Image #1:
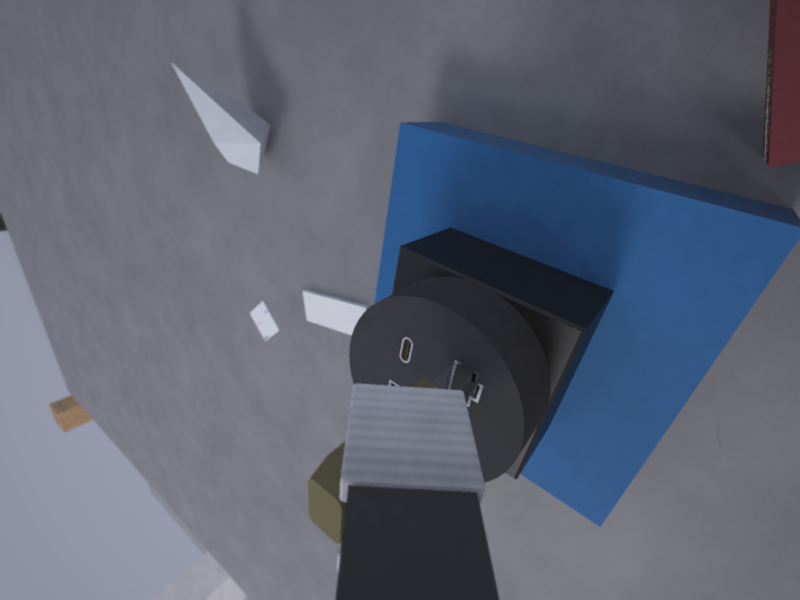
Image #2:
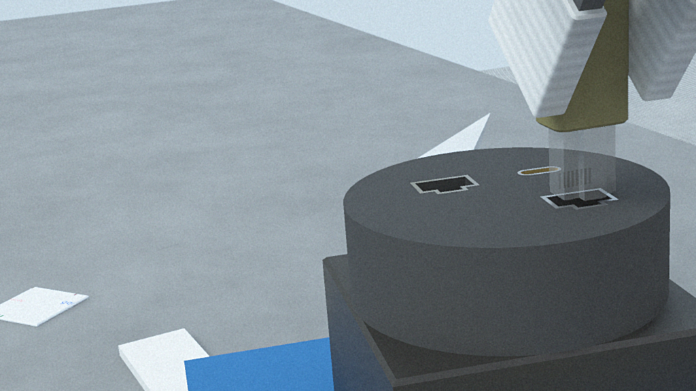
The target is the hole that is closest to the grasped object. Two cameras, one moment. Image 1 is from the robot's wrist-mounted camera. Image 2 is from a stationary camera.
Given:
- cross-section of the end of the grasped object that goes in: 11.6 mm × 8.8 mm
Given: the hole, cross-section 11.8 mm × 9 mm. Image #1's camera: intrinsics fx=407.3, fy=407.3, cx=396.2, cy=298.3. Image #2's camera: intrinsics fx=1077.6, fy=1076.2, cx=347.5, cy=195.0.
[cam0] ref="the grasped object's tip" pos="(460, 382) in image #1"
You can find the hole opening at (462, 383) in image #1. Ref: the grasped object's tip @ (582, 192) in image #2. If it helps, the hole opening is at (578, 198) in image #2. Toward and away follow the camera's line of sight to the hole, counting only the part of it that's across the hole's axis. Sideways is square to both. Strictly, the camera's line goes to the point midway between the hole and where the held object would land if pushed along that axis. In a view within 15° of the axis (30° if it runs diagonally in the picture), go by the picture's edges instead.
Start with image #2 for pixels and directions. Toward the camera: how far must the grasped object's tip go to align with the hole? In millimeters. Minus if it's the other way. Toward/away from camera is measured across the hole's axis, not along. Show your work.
Image #2: tip at (582, 192), hole at (578, 198)
Image #1: tip at (460, 382), hole at (462, 383)
Let g be the gap along the axis, d the offset away from image #2's camera, and s the offset to the right in image #2
s ≈ 0.7 mm
In image #2 it looks 1.2 mm out along the axis: 0.95 g + 0.31 d = 1.2
In image #1 it looks -0.5 mm across the axis (down is positive): -1.0 d + 0.03 s = -0.5
Solving: g = 1.1 mm, d = 0.5 mm
So: 0.5

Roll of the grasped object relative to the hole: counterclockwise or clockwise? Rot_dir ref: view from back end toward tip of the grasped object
Counterclockwise

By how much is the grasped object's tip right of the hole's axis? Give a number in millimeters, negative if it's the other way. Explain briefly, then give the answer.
Tip at (582, 192), hole at (578, 198)
Gap along the axis ≈ 1.1 mm
Pushed straight in, it lands at (582, 197)
Its miss has a component of 3.7 px right
Scale that way ≈ 4.93 px/mm
Offset = 3.7 / 4.93 = 0.8 mm
So: 0.8
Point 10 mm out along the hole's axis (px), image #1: (445, 399)
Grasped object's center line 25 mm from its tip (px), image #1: (413, 427)
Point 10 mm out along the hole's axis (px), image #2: (578, 151)
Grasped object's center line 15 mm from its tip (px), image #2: (581, 122)
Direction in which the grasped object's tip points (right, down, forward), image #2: [0.08, 0.95, 0.30]
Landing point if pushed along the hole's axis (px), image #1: (462, 381)
